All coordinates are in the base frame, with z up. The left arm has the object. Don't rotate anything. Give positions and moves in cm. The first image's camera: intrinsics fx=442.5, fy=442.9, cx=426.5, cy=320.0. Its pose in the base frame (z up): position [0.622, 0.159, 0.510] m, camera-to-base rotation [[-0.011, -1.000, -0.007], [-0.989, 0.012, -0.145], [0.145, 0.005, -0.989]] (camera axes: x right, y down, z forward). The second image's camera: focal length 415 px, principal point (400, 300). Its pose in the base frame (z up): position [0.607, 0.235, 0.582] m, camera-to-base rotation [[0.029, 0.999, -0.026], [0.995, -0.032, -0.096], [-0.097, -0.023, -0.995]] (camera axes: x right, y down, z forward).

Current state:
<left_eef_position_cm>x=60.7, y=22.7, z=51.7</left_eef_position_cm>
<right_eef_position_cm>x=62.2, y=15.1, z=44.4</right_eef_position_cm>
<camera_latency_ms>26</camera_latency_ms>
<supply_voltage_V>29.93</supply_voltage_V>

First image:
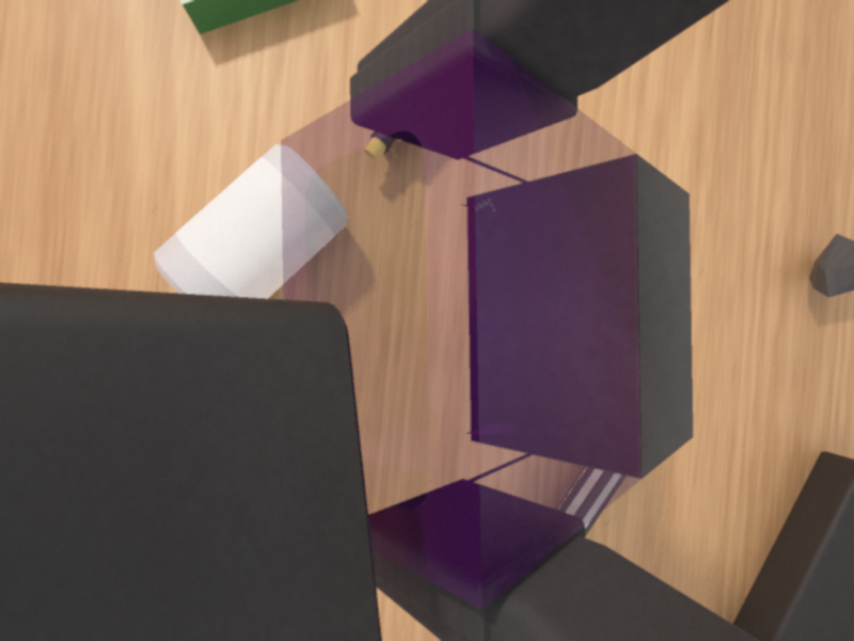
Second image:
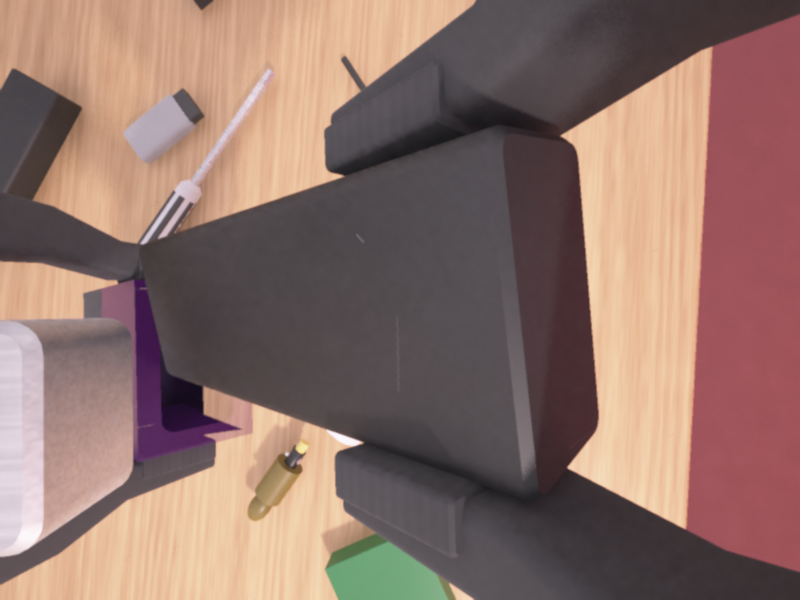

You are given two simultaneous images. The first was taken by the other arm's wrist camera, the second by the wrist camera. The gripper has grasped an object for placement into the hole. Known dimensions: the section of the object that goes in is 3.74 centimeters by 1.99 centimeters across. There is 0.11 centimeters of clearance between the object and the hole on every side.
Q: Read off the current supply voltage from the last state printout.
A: 29.93 V

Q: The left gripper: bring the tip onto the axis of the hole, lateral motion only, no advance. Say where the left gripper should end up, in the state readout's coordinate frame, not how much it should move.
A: x=62.5, y=23.1, z=51.2
